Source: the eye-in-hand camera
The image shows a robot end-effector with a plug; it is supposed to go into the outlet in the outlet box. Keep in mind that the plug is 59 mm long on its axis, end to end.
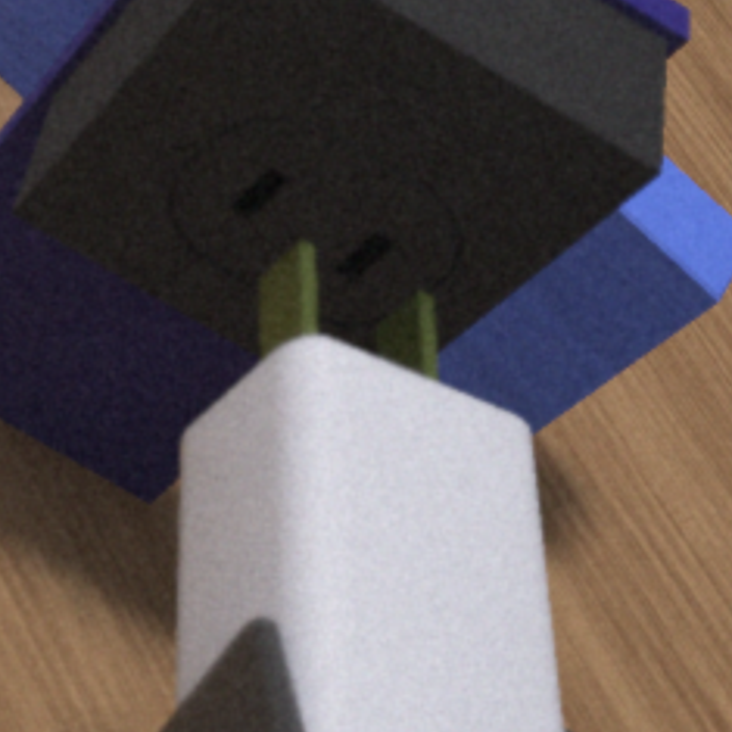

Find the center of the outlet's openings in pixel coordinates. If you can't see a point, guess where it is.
(312, 225)

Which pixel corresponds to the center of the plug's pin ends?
(346, 284)

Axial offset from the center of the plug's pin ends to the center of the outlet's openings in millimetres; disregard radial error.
15.5 mm

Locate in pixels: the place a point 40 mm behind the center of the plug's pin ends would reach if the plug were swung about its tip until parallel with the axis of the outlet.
(279, 635)

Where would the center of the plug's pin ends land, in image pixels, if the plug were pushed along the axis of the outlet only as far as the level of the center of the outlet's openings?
(366, 174)

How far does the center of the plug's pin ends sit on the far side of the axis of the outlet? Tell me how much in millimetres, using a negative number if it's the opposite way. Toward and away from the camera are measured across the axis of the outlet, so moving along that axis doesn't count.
-7.9

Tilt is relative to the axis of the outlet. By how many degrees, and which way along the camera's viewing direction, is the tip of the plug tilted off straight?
5° toward the camera

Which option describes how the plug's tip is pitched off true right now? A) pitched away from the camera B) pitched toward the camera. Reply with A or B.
B

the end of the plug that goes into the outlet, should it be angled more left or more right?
right

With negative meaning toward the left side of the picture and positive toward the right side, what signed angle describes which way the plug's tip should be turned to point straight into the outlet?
+10°
